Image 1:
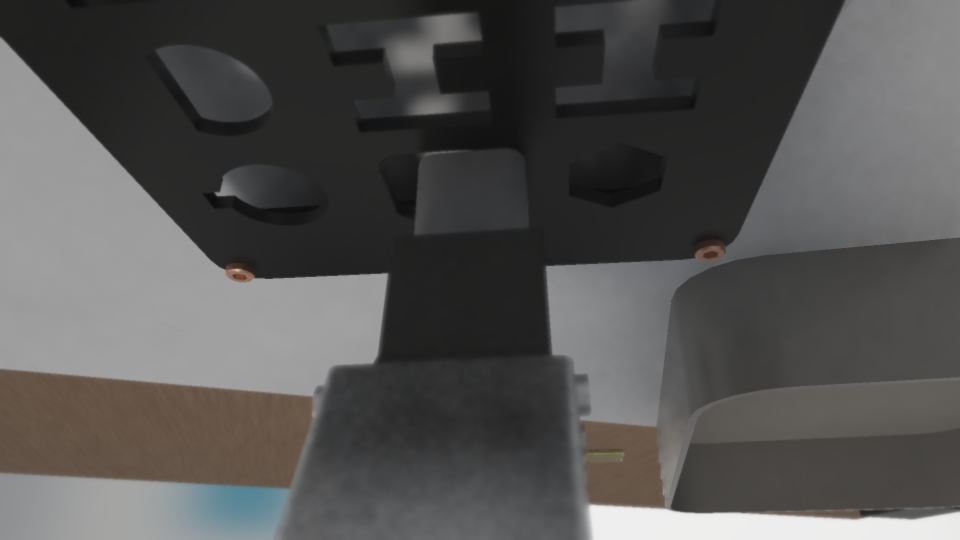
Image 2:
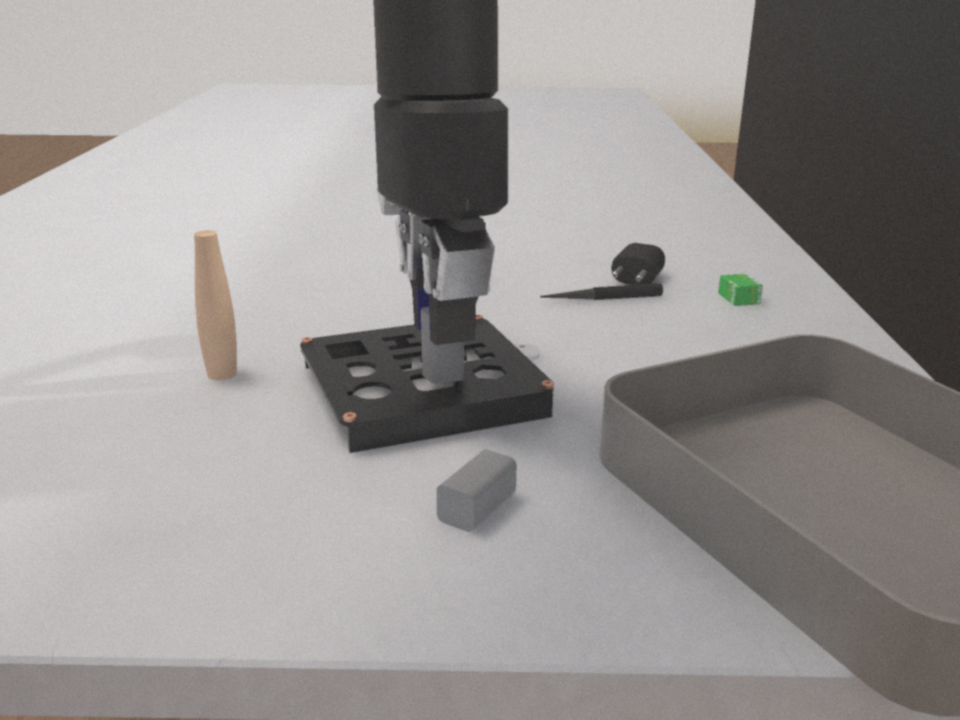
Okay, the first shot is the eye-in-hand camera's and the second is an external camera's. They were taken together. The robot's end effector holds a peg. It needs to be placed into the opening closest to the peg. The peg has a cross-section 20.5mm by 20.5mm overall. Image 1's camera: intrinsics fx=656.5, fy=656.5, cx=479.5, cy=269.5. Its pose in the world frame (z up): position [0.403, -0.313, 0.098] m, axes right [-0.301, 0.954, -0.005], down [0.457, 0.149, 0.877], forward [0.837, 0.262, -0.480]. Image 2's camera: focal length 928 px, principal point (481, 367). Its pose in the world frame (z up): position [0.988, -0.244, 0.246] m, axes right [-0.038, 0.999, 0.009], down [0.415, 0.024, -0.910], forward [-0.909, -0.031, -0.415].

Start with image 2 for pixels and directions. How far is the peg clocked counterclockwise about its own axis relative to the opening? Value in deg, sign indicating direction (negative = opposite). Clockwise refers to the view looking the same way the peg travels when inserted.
0
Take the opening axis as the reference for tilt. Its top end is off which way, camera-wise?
Away from the camera.
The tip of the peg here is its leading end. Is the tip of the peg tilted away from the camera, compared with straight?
No
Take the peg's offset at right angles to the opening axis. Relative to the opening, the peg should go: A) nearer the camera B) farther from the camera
A
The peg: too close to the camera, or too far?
Too far
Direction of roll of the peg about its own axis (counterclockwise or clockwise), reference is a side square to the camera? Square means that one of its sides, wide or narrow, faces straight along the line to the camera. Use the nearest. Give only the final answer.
Counterclockwise
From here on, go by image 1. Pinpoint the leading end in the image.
(475, 186)
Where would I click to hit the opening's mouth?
(441, 187)
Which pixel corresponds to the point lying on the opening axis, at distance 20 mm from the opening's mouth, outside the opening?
(437, 274)
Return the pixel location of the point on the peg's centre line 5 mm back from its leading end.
(475, 206)
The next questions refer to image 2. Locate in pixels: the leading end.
(443, 376)
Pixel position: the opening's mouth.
(432, 380)
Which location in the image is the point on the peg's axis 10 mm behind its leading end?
(443, 359)
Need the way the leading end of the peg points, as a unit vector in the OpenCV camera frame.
[0.01, 0.94, 0.34]
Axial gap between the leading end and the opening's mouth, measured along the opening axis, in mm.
1 mm
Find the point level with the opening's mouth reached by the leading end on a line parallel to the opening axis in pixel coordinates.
(443, 378)
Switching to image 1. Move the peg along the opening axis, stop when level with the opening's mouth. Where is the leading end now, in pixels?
(475, 182)
